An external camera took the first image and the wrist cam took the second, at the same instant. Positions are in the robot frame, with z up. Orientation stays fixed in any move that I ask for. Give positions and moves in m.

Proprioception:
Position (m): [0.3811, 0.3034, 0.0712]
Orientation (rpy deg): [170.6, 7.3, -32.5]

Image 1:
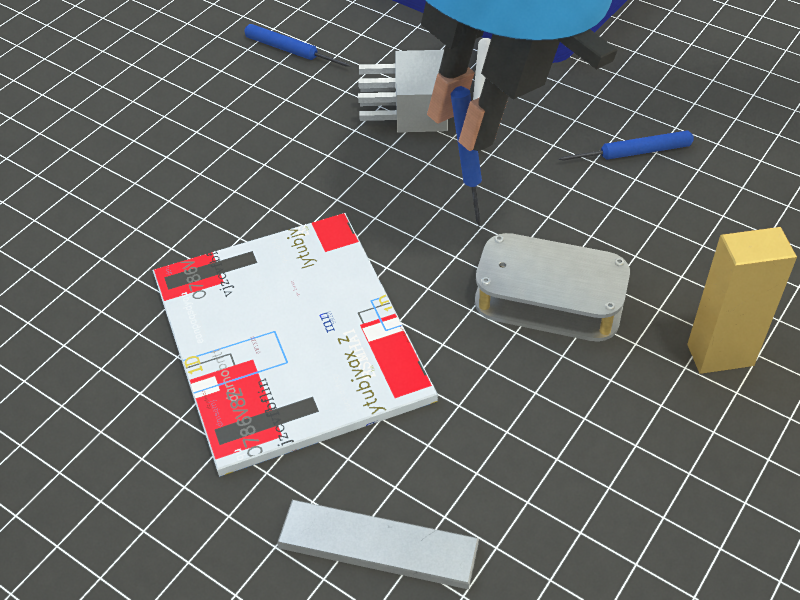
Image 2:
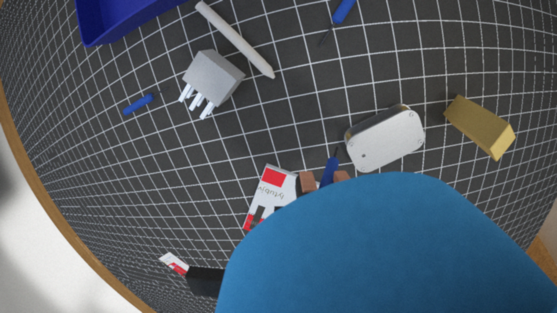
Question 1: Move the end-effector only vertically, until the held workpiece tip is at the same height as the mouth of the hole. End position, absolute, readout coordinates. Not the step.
[0.3811, 0.3034, 0.0696]
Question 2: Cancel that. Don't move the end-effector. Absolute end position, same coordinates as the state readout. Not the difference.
[0.3811, 0.3034, 0.0712]
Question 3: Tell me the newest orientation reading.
[170.6, 7.3, -32.5]
